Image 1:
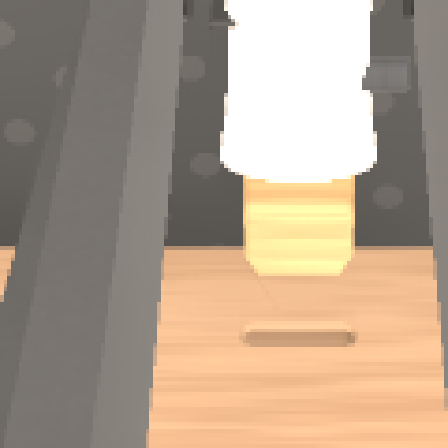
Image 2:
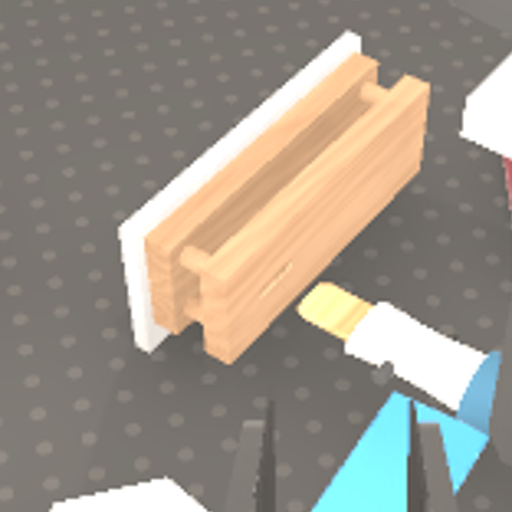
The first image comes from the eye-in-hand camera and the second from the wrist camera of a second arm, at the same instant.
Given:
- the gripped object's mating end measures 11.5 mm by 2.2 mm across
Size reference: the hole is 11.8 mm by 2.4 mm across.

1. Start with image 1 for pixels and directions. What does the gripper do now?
It's lined up and straight, so push it straight in.
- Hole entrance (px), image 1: (298, 335)
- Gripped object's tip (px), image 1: (298, 268)
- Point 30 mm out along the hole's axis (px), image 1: (298, 110)
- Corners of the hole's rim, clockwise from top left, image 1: (245, 326), (351, 326), (352, 343), (244, 343)
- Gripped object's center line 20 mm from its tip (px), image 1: (298, 116)
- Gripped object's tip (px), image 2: (309, 296)
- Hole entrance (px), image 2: (275, 278)
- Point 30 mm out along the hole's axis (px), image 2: (388, 338)
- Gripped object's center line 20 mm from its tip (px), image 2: (385, 336)
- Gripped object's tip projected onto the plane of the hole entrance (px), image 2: (275, 278)
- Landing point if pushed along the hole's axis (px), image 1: (298, 335)
